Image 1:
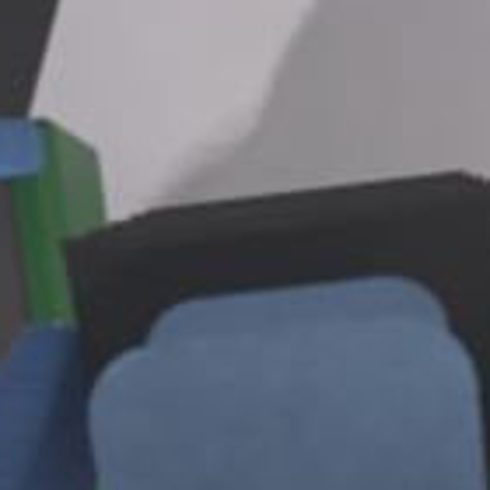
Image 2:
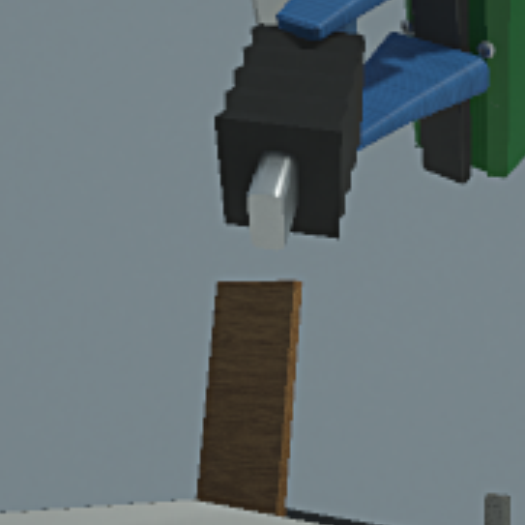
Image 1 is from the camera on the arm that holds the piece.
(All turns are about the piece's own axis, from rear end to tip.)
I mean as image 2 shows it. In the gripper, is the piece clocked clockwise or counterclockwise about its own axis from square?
Clockwise
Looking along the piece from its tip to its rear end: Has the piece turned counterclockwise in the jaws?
No
